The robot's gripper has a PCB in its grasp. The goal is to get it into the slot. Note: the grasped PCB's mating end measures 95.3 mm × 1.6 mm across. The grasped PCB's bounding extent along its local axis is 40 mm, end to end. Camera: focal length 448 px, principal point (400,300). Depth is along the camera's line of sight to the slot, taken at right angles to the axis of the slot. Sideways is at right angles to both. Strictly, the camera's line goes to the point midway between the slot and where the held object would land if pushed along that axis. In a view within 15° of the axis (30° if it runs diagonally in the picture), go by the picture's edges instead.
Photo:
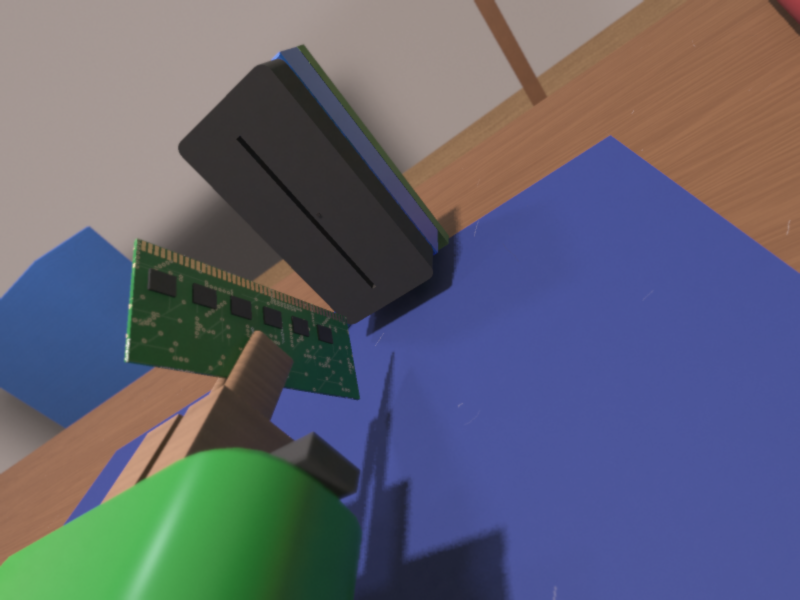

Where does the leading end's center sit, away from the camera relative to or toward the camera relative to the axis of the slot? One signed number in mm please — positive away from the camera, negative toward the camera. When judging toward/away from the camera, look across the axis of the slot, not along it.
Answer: 5.6

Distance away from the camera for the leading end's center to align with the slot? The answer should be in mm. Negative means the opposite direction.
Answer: -5.6

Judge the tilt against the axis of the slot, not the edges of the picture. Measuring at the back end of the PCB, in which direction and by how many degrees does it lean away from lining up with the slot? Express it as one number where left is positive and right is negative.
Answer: -28°

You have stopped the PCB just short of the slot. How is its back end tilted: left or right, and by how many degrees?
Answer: Right, 28°

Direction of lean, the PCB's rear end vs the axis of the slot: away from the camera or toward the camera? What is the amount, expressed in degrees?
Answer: away, 16 degrees

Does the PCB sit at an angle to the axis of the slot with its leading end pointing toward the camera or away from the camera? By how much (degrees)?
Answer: toward, 16 degrees
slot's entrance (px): (312,219)
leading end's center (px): (262,286)
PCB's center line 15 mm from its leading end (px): (265,321)
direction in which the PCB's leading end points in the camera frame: [-0.21, -0.86, 0.46]
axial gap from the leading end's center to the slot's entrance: 58.8 mm
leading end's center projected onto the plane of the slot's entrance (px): (300,224)
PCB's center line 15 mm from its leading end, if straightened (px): (249,308)
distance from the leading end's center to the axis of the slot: 6.6 mm
